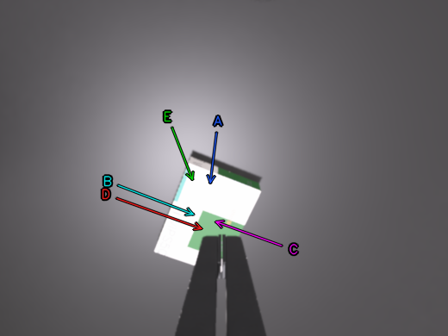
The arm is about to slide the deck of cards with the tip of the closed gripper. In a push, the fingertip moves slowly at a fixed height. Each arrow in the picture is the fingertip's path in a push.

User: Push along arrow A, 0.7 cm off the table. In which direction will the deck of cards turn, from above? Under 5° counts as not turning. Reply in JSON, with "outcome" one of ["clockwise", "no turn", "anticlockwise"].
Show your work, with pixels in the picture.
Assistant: The push goes from (216, 132) to (210, 182).
In the picture, it goes mostly down.
The center of mass is at (206, 217).
The push's line passes through the center of mass.
Pushing down, through the center of mass, slides it with almost no turn.
Answer: {"outcome": "no turn"}
